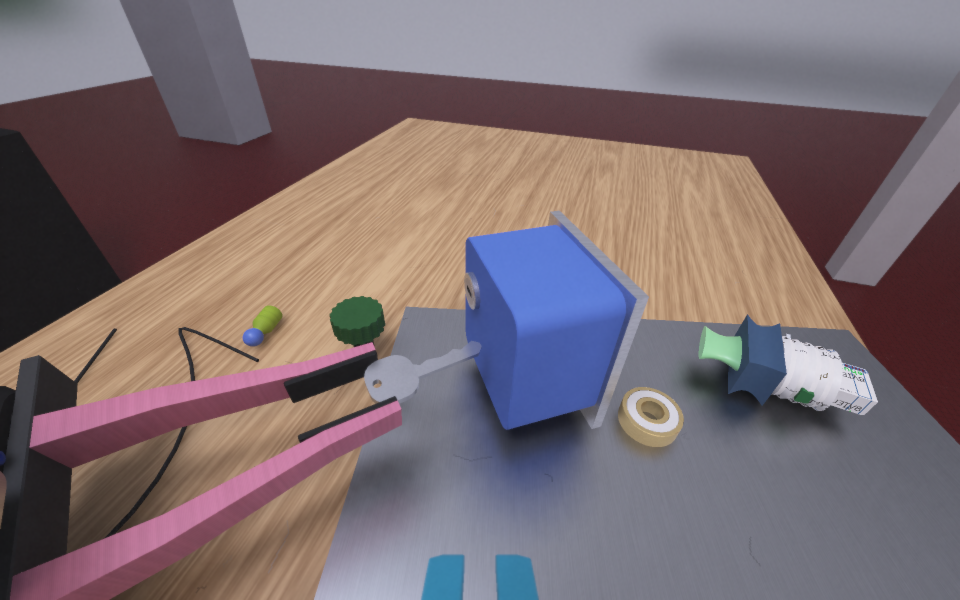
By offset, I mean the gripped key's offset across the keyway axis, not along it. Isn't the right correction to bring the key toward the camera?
No
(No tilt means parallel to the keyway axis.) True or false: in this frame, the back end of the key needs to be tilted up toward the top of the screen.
True
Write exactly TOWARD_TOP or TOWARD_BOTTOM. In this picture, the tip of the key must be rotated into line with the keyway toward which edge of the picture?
TOWARD_BOTTOM
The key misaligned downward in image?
Yes
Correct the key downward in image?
No
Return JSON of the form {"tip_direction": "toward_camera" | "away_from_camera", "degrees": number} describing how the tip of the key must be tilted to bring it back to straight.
{"tip_direction": "toward_camera", "degrees": 9}
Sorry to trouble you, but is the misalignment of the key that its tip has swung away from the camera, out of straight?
Yes
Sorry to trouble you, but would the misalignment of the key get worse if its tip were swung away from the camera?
Yes
